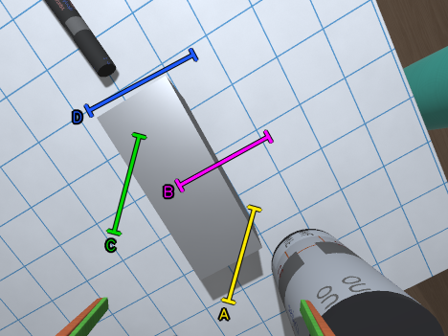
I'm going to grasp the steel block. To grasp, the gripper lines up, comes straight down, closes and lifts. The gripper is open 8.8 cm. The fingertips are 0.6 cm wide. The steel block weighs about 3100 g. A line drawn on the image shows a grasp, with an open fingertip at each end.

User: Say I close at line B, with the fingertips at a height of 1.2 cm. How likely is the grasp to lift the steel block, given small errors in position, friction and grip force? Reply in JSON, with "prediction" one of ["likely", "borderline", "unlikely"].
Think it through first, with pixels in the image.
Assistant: Open fingertips: (179, 185) and (268, 136)
Way in: a finger hits the steel block at (160, 192).
Answer: {"prediction": "unlikely"}
